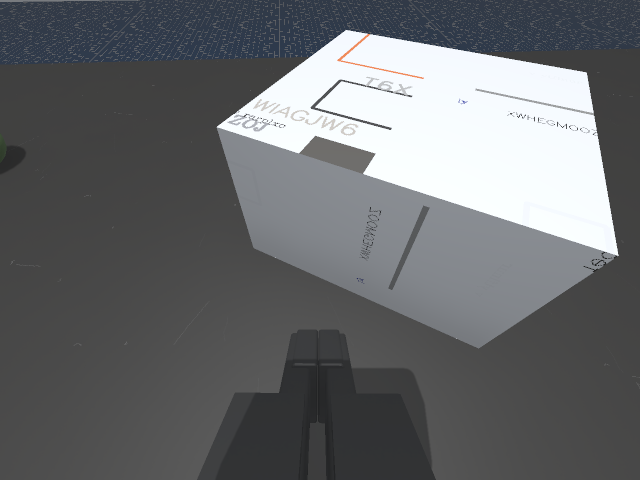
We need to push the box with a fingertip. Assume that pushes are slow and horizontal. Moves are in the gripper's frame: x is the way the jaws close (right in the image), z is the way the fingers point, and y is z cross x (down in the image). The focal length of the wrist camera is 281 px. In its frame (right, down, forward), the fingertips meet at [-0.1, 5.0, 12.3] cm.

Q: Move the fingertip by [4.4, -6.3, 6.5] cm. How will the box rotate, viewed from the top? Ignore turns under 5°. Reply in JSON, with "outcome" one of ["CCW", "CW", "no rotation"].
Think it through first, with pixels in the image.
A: The push goes from [318, 353] to [388, 205].
In the image, it goes mostly up.
The center of mass is at [403, 168]. Projected to the push's height, it's at [393, 203].
The push's line passes through the center of mass.
Pushing up, through the center of mass, slides it with almost no turn.
Answer: {"outcome": "no rotation"}

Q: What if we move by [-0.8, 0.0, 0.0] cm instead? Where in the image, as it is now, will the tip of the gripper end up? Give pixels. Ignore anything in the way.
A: [299, 353]
